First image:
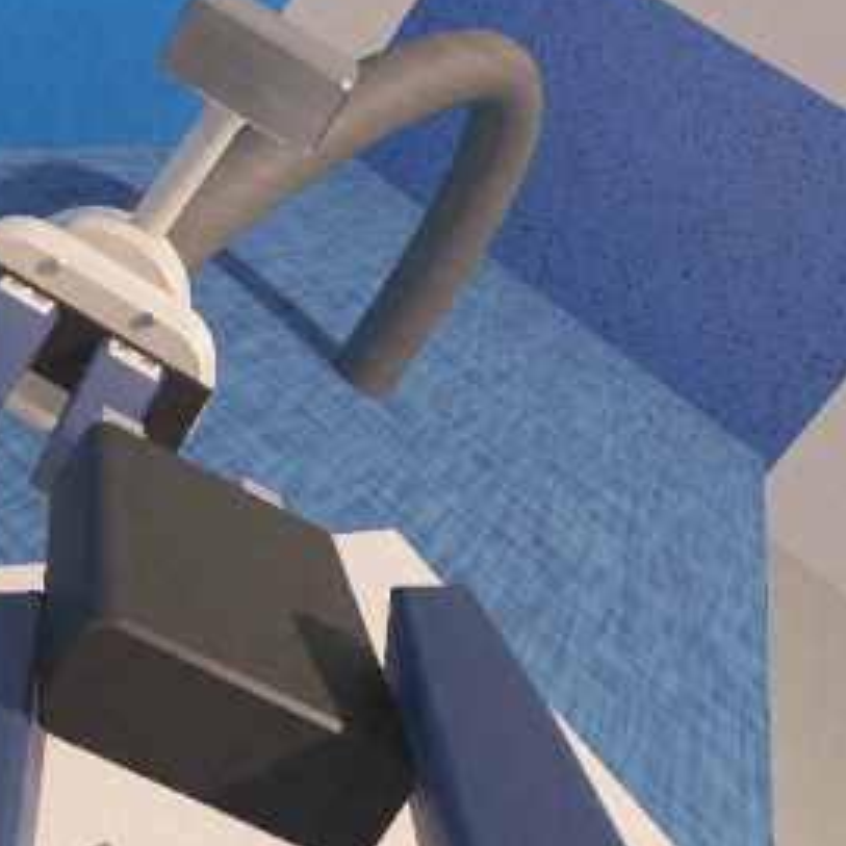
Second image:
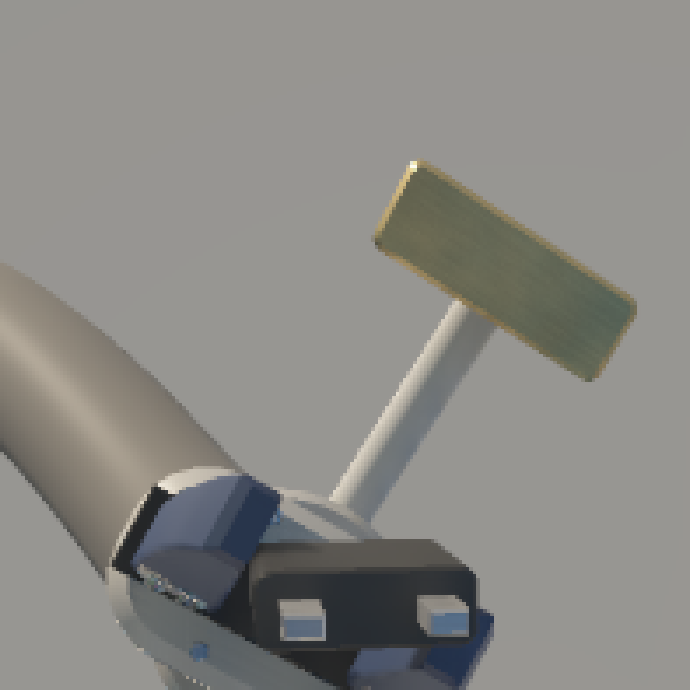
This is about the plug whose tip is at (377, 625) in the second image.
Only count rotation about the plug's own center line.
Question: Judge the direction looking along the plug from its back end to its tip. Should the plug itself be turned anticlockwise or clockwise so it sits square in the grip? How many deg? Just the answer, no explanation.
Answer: 31° anticlockwise

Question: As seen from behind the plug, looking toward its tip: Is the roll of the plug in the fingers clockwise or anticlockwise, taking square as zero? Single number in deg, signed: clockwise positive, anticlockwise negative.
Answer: 31

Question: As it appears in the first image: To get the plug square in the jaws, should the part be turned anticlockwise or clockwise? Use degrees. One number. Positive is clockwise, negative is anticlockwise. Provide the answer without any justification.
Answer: -31
